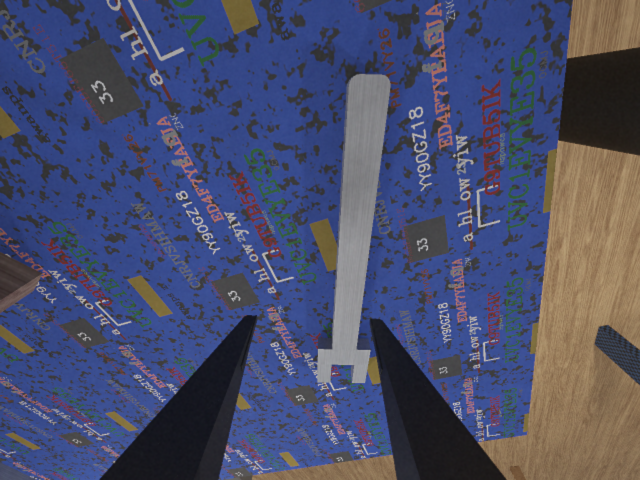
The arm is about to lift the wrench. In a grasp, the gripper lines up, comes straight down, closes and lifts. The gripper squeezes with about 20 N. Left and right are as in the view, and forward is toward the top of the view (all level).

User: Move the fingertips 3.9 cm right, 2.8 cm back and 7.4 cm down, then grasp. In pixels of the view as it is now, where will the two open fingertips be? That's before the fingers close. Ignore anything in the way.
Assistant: (322, 278) and (396, 280)

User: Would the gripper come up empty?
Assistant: No

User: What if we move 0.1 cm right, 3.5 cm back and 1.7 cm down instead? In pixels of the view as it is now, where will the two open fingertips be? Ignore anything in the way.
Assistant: (269, 335) and (362, 337)

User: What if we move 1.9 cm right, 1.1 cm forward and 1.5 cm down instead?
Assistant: (291, 285) and (398, 288)

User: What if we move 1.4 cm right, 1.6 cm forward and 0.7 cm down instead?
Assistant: (281, 288) and (394, 291)

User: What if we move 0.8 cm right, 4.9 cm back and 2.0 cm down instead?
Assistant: (280, 345) and (369, 347)

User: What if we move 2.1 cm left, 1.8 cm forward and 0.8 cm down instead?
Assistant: (220, 283) and (333, 286)

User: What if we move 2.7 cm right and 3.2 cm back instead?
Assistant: (304, 353) and (406, 356)
